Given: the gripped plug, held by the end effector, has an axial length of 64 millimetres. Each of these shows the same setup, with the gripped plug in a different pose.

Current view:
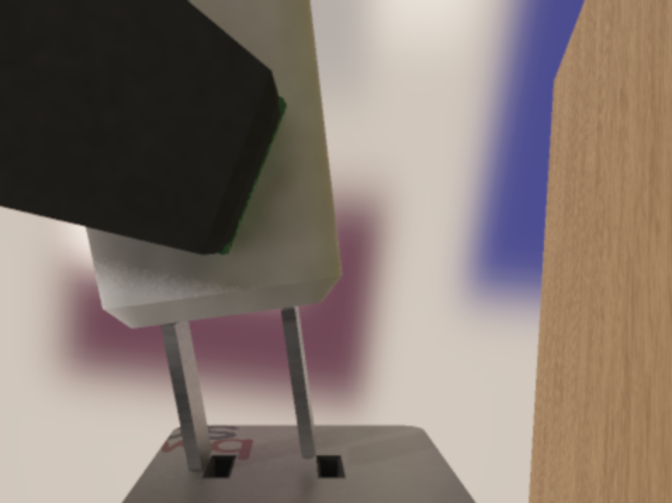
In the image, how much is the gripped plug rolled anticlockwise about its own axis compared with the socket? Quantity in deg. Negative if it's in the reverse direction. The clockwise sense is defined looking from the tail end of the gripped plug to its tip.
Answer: -2
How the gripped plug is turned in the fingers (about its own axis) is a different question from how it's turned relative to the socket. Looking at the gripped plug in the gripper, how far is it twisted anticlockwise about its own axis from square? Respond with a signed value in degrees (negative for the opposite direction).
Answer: 0
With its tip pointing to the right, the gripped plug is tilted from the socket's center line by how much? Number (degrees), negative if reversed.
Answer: 8
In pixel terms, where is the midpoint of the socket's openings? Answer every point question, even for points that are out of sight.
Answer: (275,466)
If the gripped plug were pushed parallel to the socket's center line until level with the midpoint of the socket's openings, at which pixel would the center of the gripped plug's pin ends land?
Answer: (255,465)

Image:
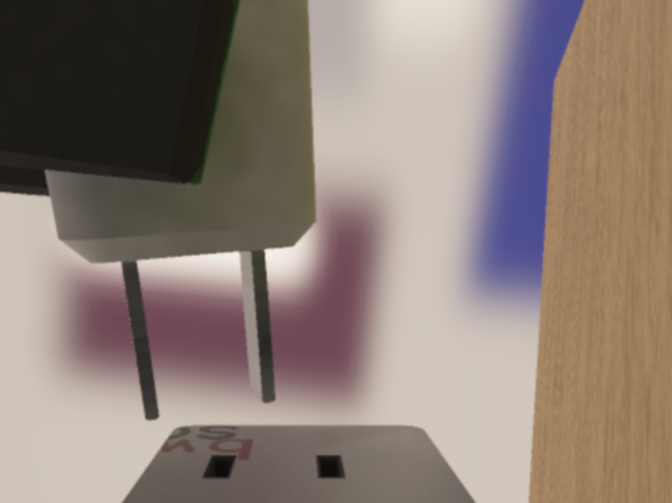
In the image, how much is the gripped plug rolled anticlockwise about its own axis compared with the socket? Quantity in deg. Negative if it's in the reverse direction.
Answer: 16
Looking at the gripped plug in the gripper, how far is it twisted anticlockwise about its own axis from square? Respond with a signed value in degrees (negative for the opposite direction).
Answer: 16
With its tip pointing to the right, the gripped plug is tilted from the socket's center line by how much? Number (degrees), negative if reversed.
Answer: 4
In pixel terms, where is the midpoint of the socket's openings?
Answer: (275,466)
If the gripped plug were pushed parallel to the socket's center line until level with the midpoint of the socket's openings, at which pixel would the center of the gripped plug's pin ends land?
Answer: (210,465)
